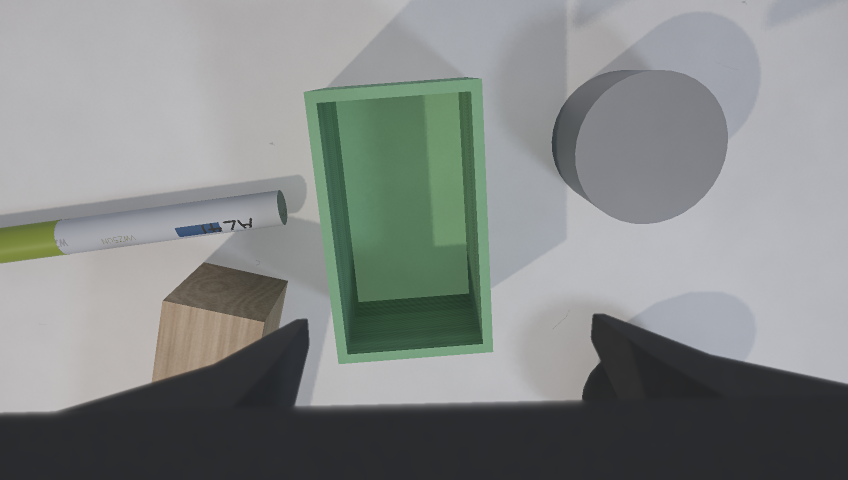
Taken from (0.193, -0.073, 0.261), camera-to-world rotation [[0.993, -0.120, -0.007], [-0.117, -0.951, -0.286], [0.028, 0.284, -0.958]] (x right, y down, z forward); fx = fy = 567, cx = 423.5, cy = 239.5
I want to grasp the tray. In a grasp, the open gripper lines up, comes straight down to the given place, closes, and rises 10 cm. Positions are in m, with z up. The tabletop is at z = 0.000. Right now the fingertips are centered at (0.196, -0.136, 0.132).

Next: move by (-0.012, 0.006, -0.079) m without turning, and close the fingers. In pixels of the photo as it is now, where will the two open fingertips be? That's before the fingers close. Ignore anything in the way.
(309, 230) and (495, 227)

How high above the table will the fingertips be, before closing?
0.052 m

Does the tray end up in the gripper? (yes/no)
yes
